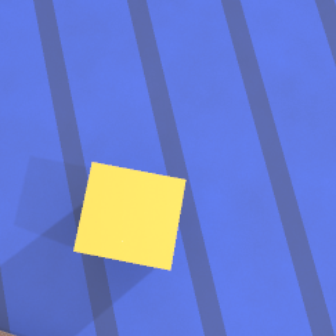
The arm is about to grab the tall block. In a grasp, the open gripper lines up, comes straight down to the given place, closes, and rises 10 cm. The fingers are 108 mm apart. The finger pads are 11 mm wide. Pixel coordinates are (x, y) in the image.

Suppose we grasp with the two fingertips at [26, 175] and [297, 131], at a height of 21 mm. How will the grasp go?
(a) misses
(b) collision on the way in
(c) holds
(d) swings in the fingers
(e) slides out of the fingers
e
